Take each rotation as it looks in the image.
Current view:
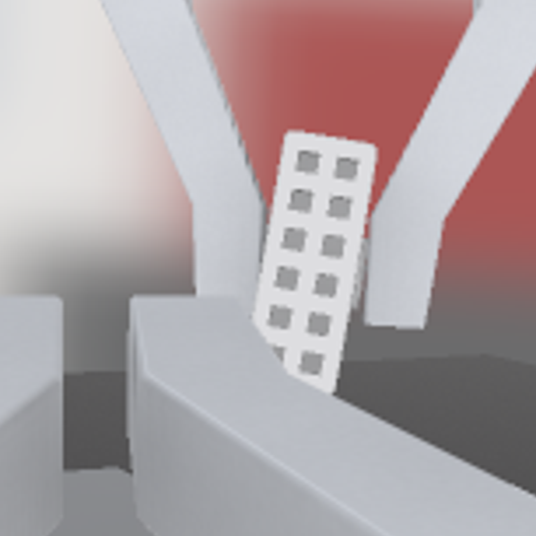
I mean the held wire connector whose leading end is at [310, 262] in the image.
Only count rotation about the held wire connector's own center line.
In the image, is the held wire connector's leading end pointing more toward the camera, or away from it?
Toward
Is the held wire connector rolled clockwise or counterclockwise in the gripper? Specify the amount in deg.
Clockwise, 6°
